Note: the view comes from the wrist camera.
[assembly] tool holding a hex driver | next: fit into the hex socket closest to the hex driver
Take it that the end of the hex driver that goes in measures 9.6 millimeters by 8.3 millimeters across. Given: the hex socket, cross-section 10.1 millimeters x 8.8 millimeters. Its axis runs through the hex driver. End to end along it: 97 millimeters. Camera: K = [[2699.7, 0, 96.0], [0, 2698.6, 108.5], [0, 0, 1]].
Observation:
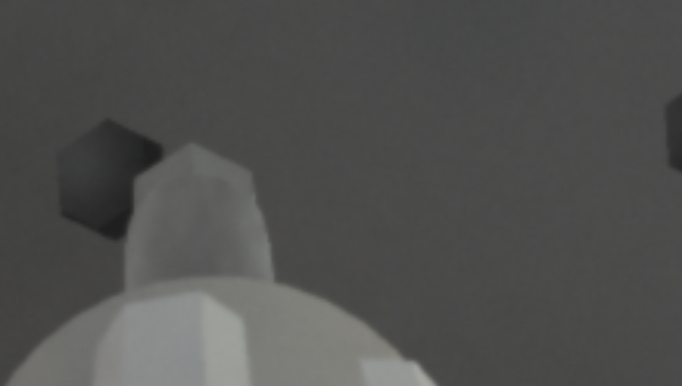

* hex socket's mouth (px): [111, 180]
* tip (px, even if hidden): [194, 205]
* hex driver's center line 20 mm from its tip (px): [199, 284]
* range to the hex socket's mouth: 22.0 cm

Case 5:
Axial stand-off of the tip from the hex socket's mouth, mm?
Can't tell exactly from nearly end-on: probably 9 to 32 mm. A side view would help.
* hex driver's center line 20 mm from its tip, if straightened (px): [244, 232]
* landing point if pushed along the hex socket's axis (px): [141, 177]

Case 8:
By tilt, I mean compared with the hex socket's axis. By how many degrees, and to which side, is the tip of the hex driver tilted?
8° to the right

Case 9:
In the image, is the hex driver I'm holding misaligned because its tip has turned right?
Yes

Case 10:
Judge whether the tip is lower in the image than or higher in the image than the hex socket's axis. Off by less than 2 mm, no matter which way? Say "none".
none

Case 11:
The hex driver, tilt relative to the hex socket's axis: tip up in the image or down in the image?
up
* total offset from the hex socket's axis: 2.5 mm
